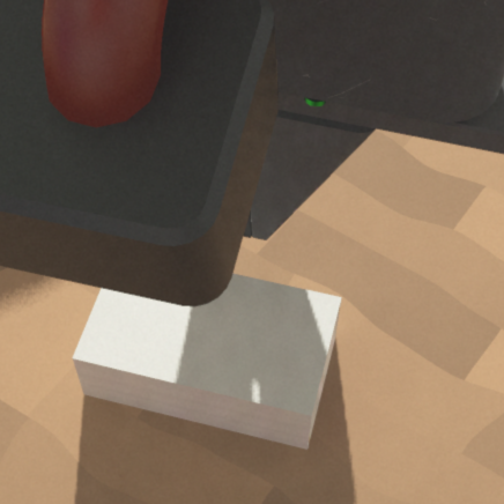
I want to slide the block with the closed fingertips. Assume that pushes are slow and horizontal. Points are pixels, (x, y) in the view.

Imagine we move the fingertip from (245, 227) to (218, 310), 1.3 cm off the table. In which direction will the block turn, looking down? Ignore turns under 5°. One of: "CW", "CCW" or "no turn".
no turn
